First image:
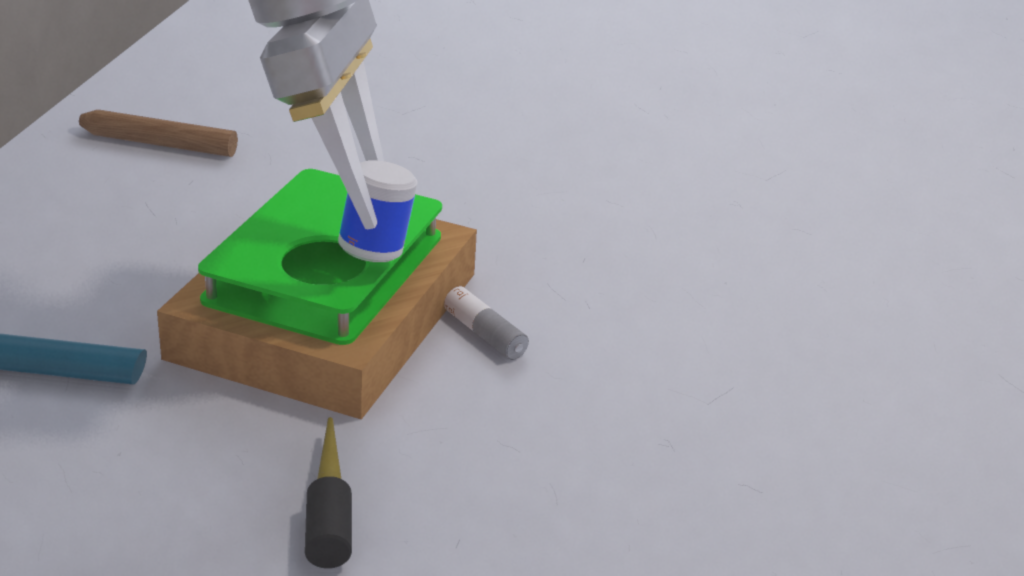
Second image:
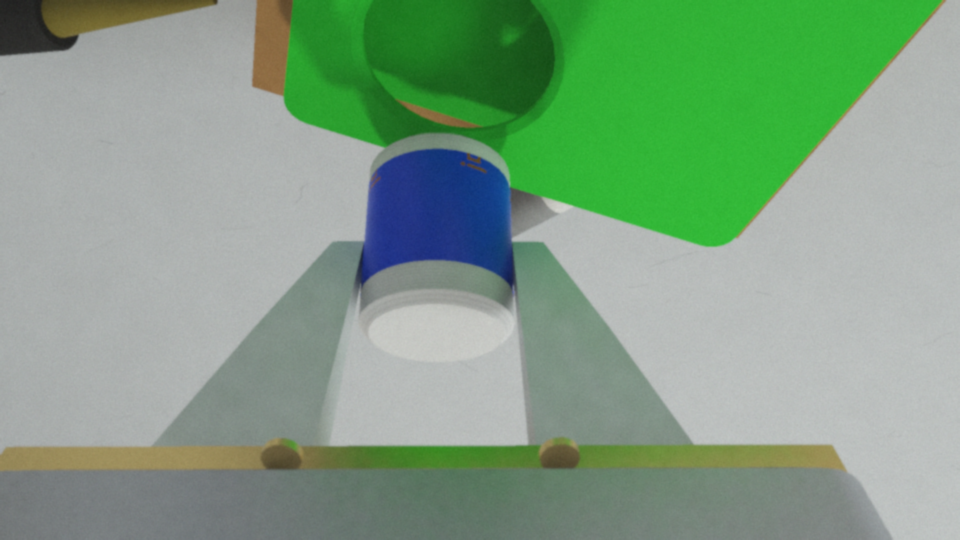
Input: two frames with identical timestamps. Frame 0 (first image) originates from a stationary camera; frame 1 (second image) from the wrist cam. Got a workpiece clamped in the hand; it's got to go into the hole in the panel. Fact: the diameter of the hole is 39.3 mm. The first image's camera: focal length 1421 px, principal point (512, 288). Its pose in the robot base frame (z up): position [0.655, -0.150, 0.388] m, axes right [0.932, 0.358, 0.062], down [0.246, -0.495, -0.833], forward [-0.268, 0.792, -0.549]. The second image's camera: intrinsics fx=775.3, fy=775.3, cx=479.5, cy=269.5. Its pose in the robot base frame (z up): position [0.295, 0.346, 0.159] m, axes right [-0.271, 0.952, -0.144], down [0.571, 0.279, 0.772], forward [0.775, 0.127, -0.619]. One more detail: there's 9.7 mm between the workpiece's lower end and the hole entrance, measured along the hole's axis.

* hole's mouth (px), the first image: (323, 259)
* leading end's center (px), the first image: (369, 249)
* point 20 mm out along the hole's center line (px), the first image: (323, 222)
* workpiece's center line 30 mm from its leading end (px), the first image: (381, 190)
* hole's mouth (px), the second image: (456, 59)
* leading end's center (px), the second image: (439, 171)
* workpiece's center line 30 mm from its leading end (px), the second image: (437, 294)
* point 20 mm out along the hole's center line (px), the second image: (438, 125)
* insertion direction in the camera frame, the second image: [0.14, -0.77, 0.62]
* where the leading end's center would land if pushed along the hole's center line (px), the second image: (447, 141)
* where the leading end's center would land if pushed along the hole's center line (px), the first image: (369, 267)
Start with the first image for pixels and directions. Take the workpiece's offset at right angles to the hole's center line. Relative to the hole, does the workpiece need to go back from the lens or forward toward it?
Back from the lens, 6.6 mm.
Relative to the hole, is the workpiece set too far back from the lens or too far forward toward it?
Too far forward toward the lens, 6.6 mm.
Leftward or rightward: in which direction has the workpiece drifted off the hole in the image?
Rightward
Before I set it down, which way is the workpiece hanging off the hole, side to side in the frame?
Right
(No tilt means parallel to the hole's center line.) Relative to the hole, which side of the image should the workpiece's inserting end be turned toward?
Right
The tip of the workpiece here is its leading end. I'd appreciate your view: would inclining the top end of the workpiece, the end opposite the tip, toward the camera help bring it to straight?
Yes
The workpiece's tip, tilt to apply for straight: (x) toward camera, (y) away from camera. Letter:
y
